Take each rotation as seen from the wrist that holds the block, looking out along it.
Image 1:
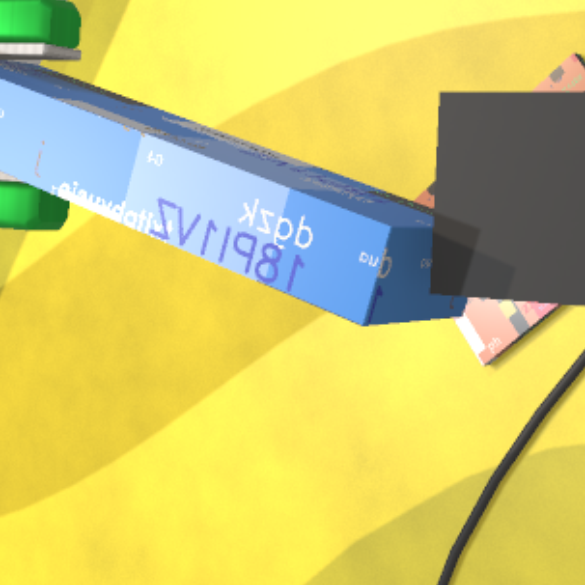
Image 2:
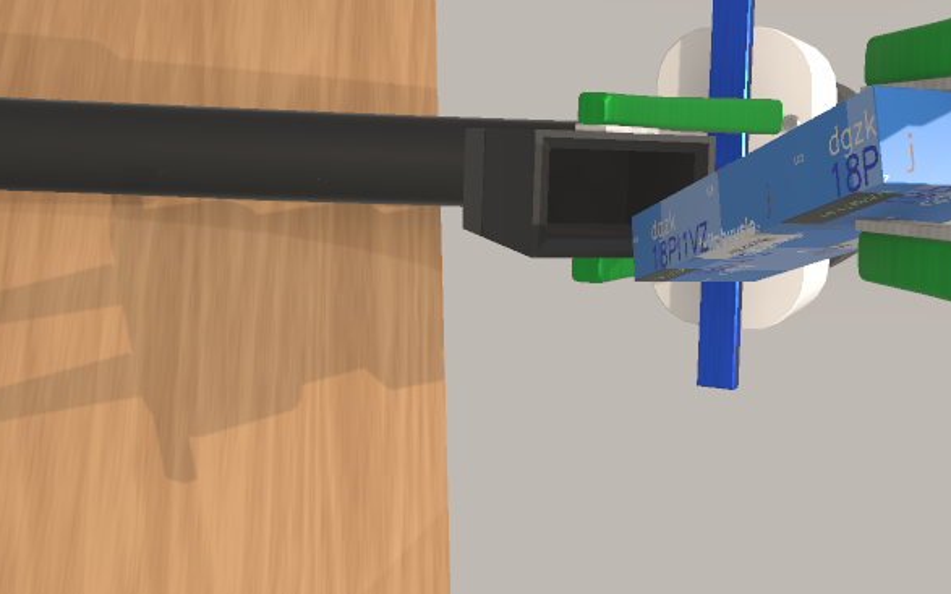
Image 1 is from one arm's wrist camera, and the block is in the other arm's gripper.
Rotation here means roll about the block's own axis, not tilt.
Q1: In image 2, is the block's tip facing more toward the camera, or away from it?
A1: Away
